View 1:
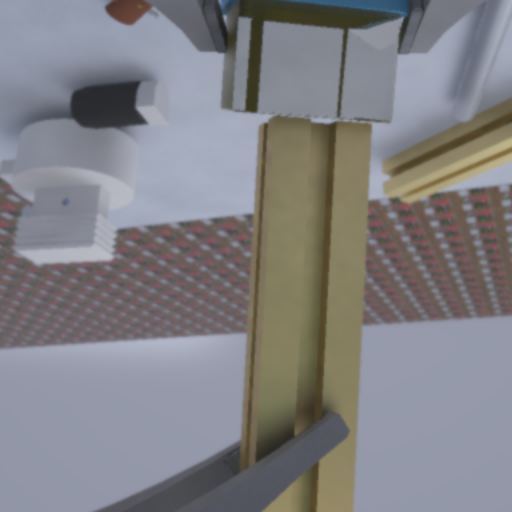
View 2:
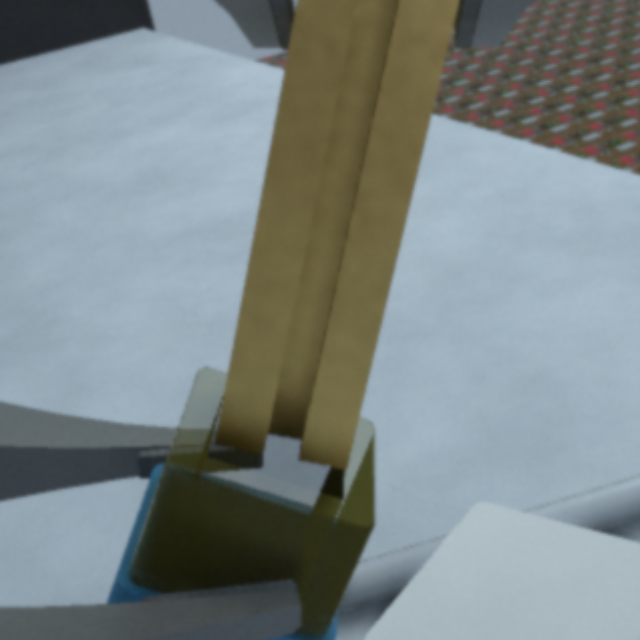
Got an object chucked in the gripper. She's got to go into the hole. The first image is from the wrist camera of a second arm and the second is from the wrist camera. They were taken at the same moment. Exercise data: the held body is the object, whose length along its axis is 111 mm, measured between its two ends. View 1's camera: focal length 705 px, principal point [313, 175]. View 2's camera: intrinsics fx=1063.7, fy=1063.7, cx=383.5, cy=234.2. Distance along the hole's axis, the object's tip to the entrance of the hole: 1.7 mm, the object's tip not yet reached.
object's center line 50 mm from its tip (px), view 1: [299, 363]

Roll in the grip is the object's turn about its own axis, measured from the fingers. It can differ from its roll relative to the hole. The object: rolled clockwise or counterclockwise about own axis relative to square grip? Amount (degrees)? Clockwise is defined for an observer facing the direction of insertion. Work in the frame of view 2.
clockwise, 1°
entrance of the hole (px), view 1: [300, 115]

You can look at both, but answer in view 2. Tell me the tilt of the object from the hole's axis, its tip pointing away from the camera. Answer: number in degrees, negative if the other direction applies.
+1
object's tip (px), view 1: [312, 124]
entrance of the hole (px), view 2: [281, 440]
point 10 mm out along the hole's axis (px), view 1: [296, 162]
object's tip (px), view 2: [286, 422]
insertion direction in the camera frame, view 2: [-0.35, 0.88, 0.32]

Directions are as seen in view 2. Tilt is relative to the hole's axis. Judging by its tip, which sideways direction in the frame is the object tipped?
Right

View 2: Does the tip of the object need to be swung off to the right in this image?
No.
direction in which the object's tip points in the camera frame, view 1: [0.05, -1.00, 0.05]

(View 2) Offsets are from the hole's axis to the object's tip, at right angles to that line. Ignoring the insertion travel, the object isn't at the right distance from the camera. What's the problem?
It's too far from the camera.

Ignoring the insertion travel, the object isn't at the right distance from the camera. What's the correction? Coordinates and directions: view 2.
Bring it closer to the camera.
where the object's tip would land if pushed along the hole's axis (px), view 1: [313, 116]
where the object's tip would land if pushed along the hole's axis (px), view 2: [283, 431]
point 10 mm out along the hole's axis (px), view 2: [302, 387]
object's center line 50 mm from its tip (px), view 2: [351, 119]
